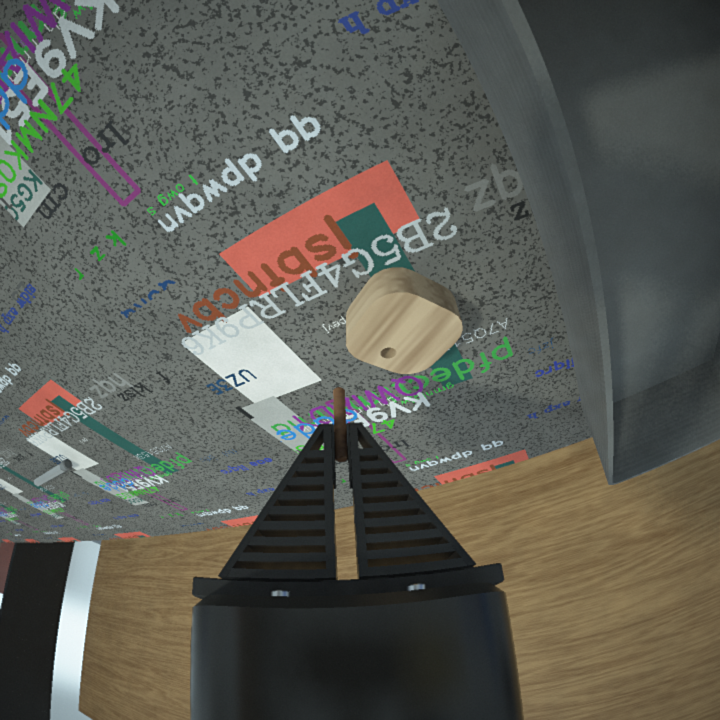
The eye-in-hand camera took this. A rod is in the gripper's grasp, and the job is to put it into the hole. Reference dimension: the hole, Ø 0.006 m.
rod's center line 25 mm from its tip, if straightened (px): [338, 448]
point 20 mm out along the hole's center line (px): [392, 396]
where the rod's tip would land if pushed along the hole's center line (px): [339, 371]
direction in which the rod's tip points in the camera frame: [-0.06, -0.77, 0.63]
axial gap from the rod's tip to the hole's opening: 0.0089 m
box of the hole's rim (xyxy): [380, 347, 396, 358]
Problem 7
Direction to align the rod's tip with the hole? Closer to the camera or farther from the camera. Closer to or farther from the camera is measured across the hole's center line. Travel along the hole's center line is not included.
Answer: closer
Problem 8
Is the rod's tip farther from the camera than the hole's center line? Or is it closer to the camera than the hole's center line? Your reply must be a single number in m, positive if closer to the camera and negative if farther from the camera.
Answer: -0.0096
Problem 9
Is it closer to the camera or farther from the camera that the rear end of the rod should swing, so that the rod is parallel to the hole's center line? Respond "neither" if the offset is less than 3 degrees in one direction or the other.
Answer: neither
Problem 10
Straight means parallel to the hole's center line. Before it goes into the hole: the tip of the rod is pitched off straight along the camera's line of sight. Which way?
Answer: Toward the lens
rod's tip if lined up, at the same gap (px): [390, 371]
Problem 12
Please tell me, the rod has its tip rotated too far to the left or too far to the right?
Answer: Too far to the left.
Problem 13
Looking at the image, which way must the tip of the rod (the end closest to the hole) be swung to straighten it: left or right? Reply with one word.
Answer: right
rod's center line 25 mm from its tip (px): [341, 449]
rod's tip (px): [338, 390]
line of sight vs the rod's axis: 54.8 degrees
